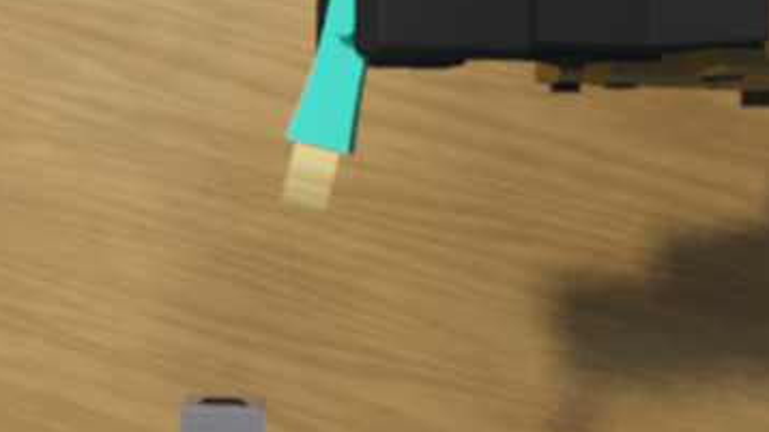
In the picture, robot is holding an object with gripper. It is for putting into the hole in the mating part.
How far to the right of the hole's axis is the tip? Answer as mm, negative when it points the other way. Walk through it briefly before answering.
Tip at (303, 209), hole at (223, 401)
Gap along the axis ≈ 22.1 mm
Pushed straight in, it lands at (300, 392)
Its miss has a component of 77.0 px to the right
Scale that way ≈ 8.41 px/mm
Offset = 77.0 / 8.41 = 9.2 mm
Answer: 9.2
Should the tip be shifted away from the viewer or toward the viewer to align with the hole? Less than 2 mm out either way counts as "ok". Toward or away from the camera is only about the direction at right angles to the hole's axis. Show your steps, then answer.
Tip at (303, 209), hole at (223, 401)
Gap along the axis ≈ 22.1 mm
Pushed straight in, it lands at (300, 392)
Its miss has a component of 12.0 px away from the viewer
Scale that way ≈ 2.22 px/mm
Offset = 12.0 / 2.22 = 5.4 mm
Answer: toward
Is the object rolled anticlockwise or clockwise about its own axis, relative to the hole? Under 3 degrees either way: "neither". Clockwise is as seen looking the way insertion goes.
clockwise
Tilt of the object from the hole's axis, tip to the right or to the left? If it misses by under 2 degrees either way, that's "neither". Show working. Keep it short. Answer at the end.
Tip at (303, 209)
20 mm back along its center line: (345, 51)
If it were straight, that would be at (306, 46)
The difference has a component of 39.2 px to the right
At about 8.21 px/mm, that's 39.2 / 8.21 = 4.8 mm
Its tail end leans asin(4.8 / 20) = 14° that way, so its tip points to the left
Answer: left
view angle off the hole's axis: 75 degrees
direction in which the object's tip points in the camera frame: [-0.26, 0.97, -0.01]
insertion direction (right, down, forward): [-0.02, 1.00, -0.03]
